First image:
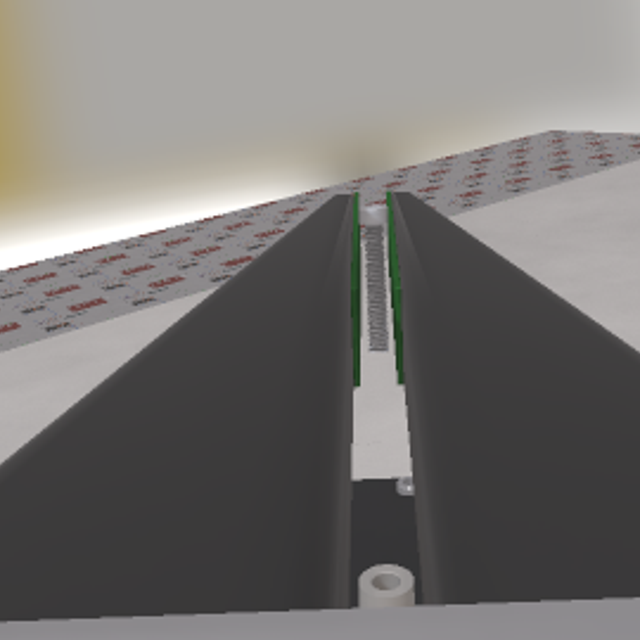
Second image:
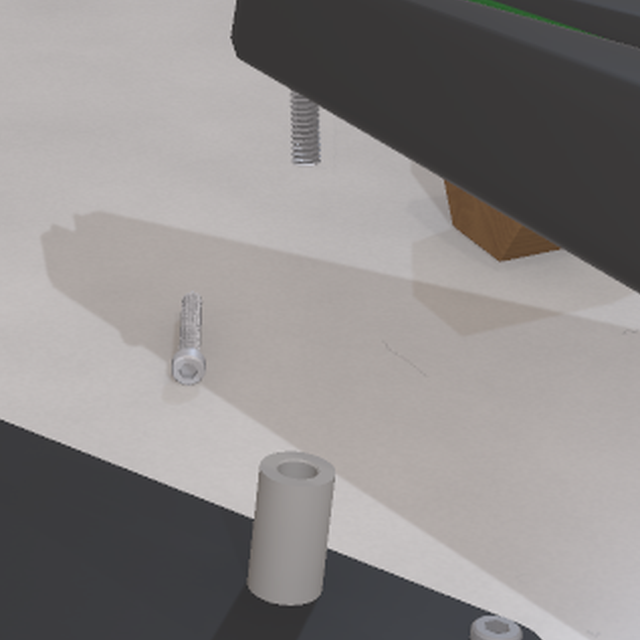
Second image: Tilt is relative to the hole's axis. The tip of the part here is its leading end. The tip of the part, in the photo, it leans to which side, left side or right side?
right
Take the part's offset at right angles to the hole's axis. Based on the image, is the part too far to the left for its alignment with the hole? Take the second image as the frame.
Yes
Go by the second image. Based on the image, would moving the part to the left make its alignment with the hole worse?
Yes
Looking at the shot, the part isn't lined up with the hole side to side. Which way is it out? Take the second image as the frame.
Left
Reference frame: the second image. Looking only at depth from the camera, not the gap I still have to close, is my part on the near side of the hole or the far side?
It's on the far side.
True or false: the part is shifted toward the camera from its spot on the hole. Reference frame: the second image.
False
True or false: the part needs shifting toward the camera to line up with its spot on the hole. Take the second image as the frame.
True
